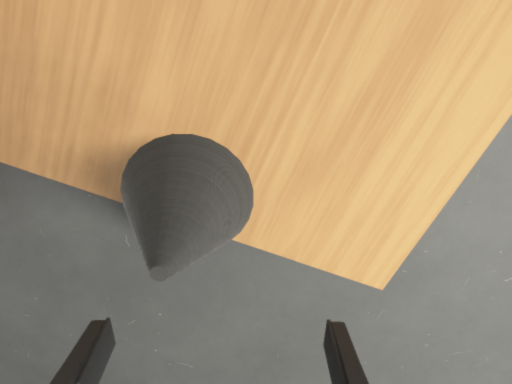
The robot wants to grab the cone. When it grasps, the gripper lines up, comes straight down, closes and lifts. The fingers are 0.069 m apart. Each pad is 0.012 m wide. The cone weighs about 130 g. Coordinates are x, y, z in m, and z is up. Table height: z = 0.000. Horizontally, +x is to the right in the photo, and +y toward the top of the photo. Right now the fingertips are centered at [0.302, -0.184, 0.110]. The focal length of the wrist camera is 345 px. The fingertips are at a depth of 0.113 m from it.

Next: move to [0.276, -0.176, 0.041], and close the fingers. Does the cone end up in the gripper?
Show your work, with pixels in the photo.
Open fingertips: [107, 207] and [247, 209]
Their height above the table: 0.041 m
Way in: clear.
The fingers overlap it by 0.021 m from their tips.
They meet a corner or a slope.
That's too steep for friction to hold.
Answer: No.
